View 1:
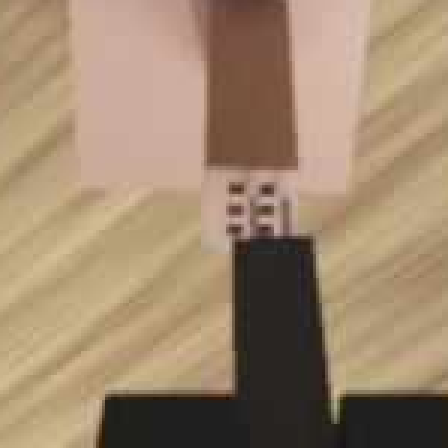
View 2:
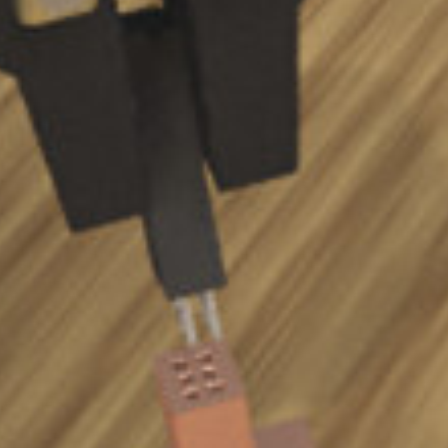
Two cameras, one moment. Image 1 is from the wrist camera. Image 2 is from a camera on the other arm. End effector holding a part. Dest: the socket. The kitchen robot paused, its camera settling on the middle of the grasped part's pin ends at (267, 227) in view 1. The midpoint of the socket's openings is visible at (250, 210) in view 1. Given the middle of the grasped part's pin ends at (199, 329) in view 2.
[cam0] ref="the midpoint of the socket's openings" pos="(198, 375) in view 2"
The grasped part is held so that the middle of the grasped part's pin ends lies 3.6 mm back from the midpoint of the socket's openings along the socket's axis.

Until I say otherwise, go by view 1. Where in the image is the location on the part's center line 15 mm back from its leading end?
(278, 381)
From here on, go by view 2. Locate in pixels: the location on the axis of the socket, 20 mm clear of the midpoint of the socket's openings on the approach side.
(168, 214)
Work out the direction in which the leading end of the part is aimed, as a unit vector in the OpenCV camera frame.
[0.14, 0.94, 0.32]
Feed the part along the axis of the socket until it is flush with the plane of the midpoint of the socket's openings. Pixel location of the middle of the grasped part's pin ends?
(204, 357)
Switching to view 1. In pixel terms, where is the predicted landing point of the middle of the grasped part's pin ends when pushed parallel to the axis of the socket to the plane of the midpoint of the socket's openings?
(266, 189)
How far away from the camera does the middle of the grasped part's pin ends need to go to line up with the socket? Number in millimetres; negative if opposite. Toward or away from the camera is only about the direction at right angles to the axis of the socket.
+2.5
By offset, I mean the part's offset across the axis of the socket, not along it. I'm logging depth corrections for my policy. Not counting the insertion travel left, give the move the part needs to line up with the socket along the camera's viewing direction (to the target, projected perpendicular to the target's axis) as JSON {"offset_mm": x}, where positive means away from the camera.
{"offset_mm": 2.5}
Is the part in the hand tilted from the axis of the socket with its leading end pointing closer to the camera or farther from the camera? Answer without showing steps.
Farther
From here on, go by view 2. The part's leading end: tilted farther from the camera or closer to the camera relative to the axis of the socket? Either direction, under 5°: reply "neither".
Closer
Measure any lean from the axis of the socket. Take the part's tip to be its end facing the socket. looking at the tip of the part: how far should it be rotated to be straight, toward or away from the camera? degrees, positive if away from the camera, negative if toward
+12.2°
